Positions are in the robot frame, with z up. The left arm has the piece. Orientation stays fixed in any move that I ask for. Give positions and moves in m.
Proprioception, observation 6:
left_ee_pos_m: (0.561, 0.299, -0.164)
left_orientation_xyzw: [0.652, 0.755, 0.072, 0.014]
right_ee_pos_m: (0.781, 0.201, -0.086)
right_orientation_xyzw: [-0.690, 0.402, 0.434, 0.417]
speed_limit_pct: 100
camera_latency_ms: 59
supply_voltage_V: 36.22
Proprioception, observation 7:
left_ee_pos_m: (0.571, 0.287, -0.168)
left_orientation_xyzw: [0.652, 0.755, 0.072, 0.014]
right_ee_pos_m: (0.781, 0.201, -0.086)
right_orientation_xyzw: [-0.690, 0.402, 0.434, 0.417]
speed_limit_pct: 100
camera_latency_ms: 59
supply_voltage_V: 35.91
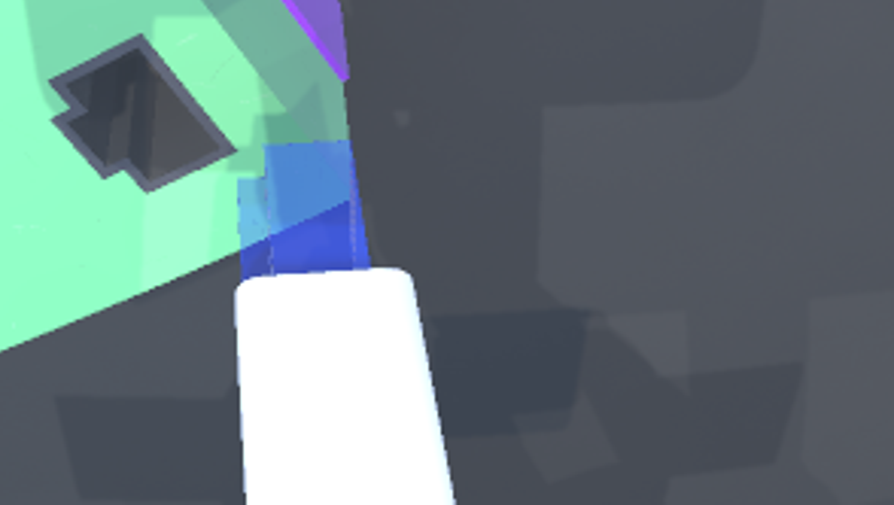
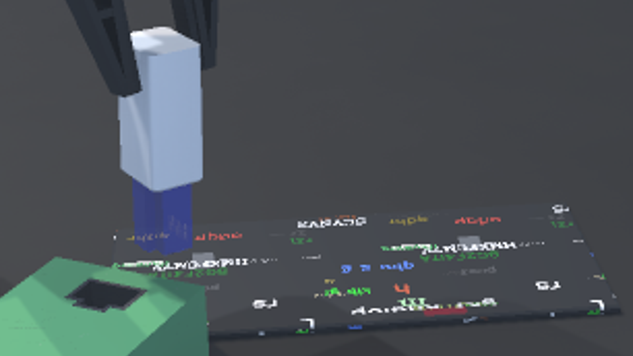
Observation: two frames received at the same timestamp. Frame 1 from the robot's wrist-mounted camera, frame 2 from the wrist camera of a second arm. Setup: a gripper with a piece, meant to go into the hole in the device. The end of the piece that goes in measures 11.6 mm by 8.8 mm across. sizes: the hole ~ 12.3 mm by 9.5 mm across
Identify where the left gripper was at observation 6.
(0.561, 0.299, -0.164)
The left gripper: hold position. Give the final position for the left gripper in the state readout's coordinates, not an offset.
(0.571, 0.287, -0.168)
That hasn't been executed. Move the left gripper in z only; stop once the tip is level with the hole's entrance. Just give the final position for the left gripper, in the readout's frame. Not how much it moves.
(0.571, 0.287, -0.176)
